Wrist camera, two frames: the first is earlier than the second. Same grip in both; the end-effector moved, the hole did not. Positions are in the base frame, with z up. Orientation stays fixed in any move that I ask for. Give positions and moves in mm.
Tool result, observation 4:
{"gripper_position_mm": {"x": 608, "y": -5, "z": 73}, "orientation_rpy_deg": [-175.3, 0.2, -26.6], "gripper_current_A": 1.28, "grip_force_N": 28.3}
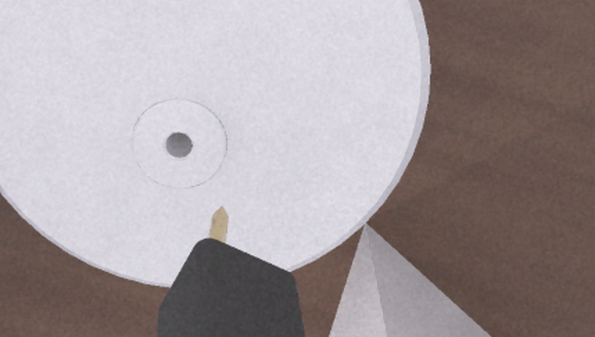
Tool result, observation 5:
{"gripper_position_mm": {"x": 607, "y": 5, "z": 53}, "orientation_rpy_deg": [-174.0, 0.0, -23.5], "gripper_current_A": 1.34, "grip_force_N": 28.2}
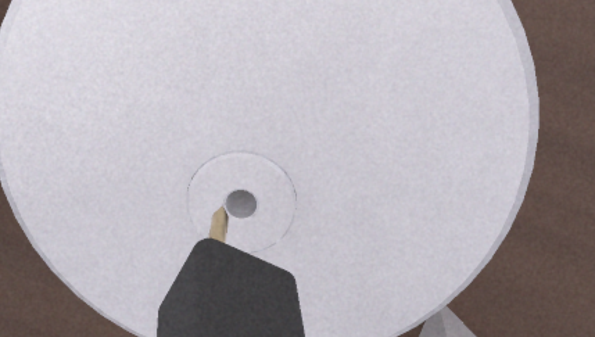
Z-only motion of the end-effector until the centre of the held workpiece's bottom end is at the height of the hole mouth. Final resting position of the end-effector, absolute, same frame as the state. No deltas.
{"x": 607, "y": 5, "z": 50}
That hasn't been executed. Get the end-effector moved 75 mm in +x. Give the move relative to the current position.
{"x": 75, "y": 0, "z": 0}
